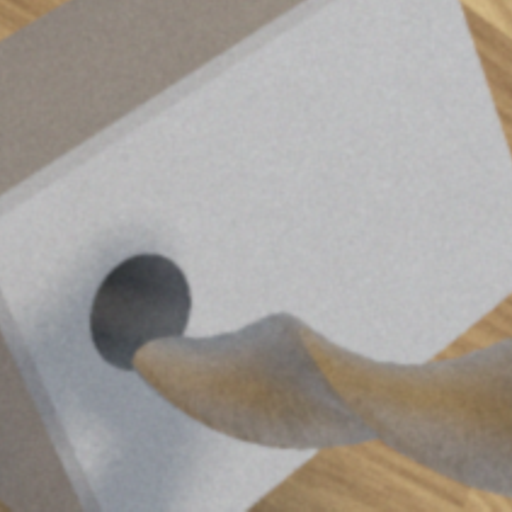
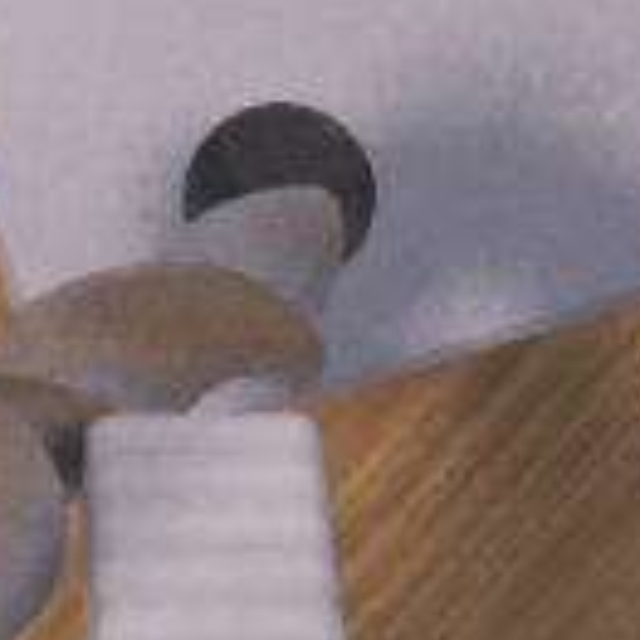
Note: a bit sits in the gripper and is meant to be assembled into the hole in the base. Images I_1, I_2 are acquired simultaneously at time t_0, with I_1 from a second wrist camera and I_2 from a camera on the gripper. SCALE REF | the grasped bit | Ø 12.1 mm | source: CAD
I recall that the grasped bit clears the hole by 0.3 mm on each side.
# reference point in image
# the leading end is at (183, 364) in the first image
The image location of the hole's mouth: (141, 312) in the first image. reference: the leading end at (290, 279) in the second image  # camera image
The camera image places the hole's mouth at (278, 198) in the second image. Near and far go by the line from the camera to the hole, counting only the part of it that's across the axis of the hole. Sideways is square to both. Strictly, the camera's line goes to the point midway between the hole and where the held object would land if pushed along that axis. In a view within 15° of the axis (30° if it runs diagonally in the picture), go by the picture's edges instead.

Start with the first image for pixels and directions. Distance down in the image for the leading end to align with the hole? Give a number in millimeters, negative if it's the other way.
-2.6
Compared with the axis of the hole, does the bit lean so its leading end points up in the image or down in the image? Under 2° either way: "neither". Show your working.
Leading end at (183, 364)
30 mm back along its center line: (392, 395)
If it were straight, that would be at (380, 472)
The difference has a component of 73.4 px up in the image
At about 12.37 px/mm, that's 73.4 / 12.37 = 5.9 mm
Its tail end leans asin(5.9 / 30) = 11° that way, so its leading end points down in the image
Answer: down
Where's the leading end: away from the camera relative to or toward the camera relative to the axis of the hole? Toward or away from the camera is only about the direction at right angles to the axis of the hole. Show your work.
The first image: leading end at (183, 364), hole at (141, 312)
The second image: leading end at (290, 279), hole at (278, 198)
Let g be the gap along the axis, d the offset away from the first image's camera, and s the offset downward in the first image
s ≈ 2.6 mm
In the first image it looks 5.9 mm out along the axis: 0.58 g + 0.81 d - 0.01 s = 5.9
In the second image it looks 4.7 mm out along the axis: 0.21 g - 0.87 d + 0.44 s = 4.7
Solving: g = 11.9 mm, d = -1.2 mm
Answer: toward
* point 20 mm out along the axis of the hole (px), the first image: (251, 369)
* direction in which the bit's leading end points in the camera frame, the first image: [-0.57, 0.14, 0.81]
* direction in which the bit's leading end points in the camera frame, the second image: [0.35, -0.28, 0.89]
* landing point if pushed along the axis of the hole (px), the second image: (297, 237)
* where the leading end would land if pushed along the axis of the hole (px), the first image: (121, 330)
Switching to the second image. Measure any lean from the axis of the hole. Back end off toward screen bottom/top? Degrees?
Toward screen top, 4°
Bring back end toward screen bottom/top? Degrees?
Toward screen bottom, 4°
